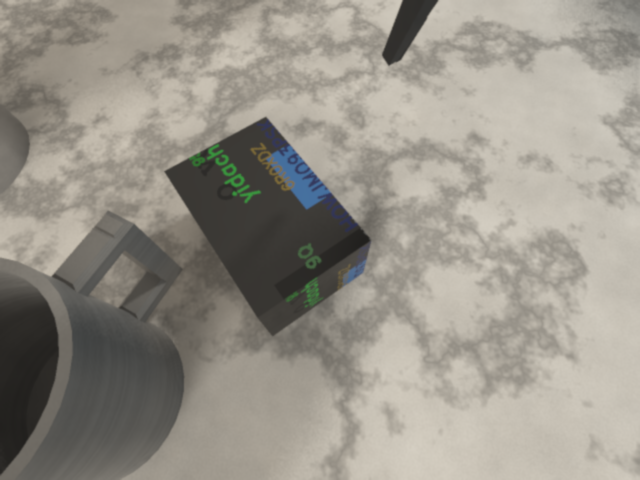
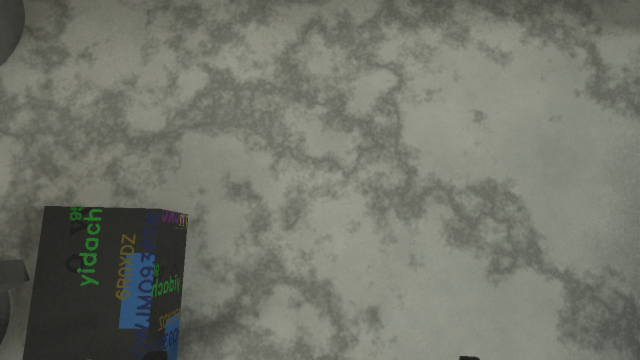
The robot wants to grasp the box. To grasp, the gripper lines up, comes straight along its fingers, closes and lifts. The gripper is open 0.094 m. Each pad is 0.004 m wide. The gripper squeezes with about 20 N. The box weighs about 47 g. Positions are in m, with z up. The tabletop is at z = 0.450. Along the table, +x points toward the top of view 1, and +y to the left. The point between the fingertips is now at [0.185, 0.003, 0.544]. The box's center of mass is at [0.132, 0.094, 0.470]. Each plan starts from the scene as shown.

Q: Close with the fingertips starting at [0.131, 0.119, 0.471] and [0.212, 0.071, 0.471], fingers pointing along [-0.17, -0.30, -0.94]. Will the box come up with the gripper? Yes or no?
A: No

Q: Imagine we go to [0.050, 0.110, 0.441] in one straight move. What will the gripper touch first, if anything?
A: The box

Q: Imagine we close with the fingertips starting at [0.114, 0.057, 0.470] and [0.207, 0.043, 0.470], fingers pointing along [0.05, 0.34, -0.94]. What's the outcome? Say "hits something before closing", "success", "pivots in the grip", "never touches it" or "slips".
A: hits something before closing

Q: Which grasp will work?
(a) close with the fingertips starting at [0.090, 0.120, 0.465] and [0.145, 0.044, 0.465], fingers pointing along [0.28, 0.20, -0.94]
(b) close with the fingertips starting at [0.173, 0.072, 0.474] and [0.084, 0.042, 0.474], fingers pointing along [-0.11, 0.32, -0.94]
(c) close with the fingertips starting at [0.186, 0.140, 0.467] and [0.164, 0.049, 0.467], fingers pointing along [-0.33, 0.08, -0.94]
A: (a)

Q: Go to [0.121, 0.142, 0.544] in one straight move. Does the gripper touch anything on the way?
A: No

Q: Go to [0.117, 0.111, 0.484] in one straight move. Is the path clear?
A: No.

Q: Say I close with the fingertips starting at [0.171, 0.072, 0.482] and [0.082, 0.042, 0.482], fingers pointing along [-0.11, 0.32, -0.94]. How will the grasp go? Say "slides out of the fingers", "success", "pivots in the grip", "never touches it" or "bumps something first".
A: slides out of the fingers

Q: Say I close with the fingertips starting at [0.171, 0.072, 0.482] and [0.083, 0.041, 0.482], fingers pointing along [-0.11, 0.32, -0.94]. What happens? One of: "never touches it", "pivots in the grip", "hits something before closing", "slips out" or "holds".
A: slips out

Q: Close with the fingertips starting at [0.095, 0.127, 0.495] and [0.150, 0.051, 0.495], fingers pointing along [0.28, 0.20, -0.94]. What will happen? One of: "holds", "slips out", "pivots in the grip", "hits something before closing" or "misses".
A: misses

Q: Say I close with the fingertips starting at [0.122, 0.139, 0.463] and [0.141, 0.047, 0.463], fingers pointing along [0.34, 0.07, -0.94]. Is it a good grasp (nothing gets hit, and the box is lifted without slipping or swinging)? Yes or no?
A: No
